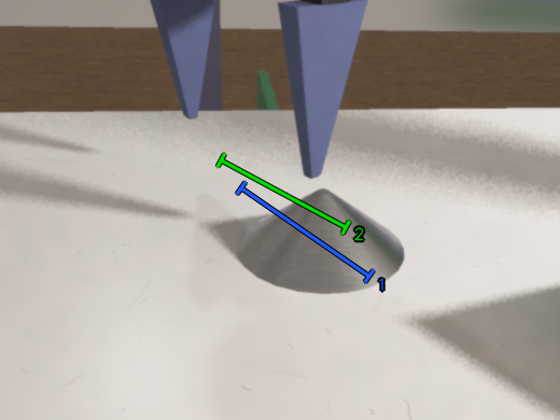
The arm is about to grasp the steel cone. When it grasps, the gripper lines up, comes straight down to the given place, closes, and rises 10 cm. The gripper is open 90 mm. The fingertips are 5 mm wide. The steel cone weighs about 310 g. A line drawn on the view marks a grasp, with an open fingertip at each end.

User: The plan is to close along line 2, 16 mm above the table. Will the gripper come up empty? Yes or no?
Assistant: Yes
